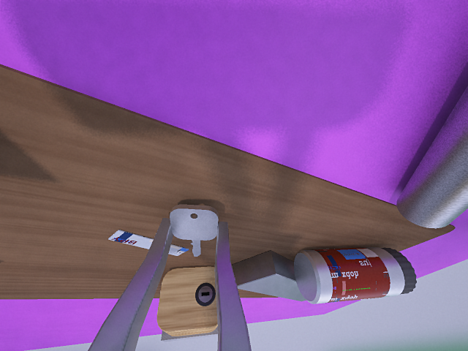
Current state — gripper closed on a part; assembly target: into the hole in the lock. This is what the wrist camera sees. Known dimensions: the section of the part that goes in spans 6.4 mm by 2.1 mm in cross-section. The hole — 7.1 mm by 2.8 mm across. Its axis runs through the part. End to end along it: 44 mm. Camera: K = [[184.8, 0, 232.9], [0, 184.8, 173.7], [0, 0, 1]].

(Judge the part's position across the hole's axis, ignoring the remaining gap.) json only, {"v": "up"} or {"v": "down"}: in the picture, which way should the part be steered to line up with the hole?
{"v": "down"}
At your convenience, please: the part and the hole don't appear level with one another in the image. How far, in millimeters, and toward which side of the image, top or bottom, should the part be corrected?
Toward the bottom, 8.3 mm
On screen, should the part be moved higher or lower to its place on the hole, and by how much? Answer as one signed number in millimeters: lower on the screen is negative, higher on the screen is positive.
-8.3 mm
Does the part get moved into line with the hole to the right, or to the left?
right
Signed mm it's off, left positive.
8.2 mm
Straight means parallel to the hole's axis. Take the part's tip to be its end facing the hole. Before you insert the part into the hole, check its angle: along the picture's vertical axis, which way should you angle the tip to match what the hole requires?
Up
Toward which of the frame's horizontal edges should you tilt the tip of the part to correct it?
Toward the top edge
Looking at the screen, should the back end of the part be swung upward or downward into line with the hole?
downward
